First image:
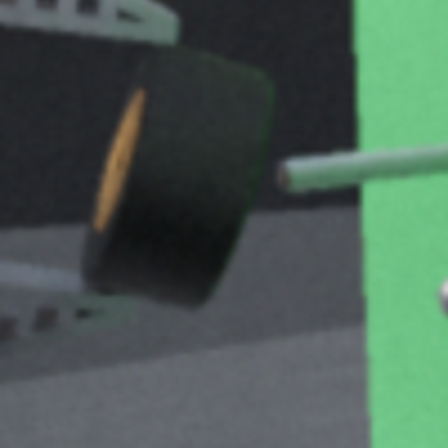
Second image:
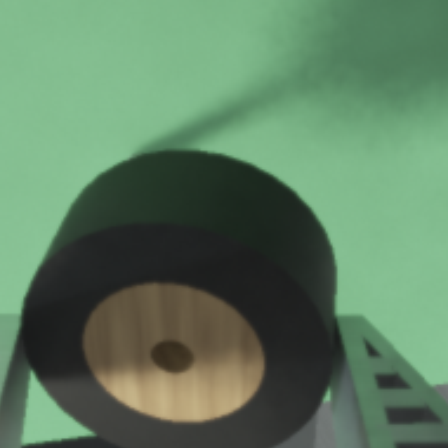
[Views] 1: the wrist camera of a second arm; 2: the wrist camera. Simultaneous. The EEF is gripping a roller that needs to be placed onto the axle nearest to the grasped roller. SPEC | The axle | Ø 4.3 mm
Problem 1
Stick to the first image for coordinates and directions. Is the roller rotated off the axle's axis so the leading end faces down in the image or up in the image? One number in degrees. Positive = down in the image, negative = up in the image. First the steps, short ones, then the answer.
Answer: Leading end at x=230, y=192
10 mm back along its center line: x=161, y=172
If it were straight, that would be at x=159, y=200
The difference has a component of 27.7 px up in the image
At about 7.24 px/mm, that's 27.7 / 7.24 = 3.8 mm
Its back end leans asin(3.8 / 10) = 22° that way, so its leading end points down in the image
Final answer: 22

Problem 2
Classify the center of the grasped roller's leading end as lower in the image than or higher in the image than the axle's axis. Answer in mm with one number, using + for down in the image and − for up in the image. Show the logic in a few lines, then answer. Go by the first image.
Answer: Leading end at x=230, y=192, axle at x=280, y=176
Gap along the axis ≈ 7.5 mm
Pushed straight on, it lands at x=281, y=187
Its miss has a component of 10.8 px down in the image
Scale that way ≈ 7.1 px/mm
Offset = 10.8 / 7.1 = 1.5 mm
Final answer: 1.5

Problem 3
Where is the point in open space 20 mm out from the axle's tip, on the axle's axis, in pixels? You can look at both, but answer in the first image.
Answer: x=140, y=191

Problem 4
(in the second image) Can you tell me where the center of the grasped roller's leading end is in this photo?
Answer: x=196, y=271

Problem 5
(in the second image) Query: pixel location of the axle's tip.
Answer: x=173, y=248

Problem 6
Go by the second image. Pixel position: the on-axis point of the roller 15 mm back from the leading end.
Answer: x=174, y=350

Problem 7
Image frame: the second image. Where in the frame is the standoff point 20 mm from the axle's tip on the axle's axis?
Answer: x=207, y=331

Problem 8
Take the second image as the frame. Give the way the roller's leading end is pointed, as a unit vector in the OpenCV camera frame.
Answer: [0.16, -0.69, 0.71]

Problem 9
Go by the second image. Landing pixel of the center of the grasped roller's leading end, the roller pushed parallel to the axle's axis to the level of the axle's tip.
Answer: x=183, y=243
